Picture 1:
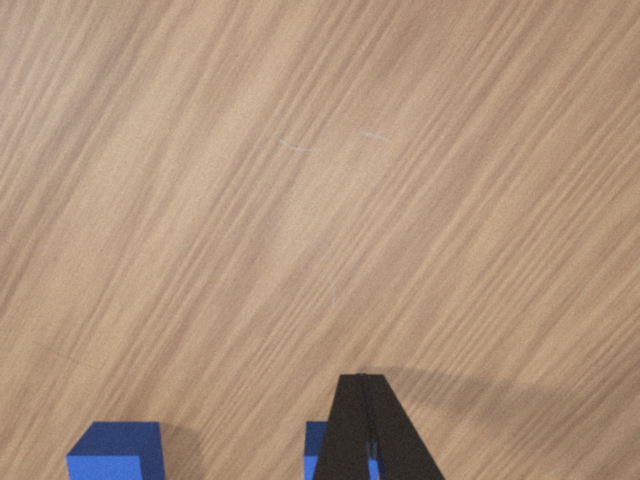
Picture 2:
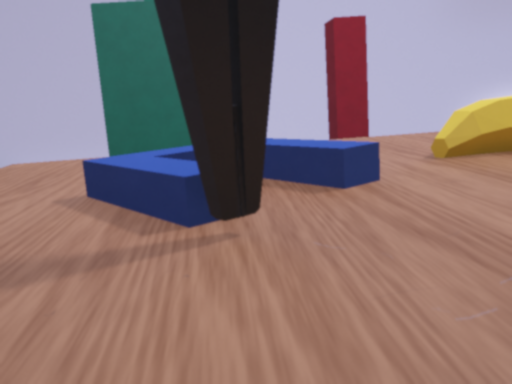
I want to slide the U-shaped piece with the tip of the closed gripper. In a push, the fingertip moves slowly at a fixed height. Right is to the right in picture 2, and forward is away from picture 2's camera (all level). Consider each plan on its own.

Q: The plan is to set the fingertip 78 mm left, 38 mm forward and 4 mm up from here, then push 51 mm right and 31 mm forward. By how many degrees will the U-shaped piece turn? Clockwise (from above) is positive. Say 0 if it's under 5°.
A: 0

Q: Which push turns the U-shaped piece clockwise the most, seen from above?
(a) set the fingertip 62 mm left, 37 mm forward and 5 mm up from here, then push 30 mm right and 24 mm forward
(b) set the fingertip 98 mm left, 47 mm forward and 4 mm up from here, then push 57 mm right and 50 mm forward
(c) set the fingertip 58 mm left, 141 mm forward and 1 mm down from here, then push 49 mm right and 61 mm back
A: (b)

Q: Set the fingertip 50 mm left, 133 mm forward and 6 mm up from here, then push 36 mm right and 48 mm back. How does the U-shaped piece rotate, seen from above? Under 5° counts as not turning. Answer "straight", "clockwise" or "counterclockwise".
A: straight

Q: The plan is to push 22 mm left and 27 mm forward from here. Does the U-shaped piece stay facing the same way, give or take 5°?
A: No.

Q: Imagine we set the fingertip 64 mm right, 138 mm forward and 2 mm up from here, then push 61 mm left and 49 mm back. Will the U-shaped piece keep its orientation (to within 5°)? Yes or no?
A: Yes

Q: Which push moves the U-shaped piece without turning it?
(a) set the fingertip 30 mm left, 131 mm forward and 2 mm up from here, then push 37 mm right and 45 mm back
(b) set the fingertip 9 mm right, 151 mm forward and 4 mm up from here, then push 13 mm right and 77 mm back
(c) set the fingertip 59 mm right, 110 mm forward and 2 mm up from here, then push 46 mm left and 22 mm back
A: (c)

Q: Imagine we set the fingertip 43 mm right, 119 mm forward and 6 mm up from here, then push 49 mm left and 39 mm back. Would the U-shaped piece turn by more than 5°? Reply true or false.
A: false

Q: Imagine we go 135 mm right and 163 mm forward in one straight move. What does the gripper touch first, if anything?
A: The U-shaped piece
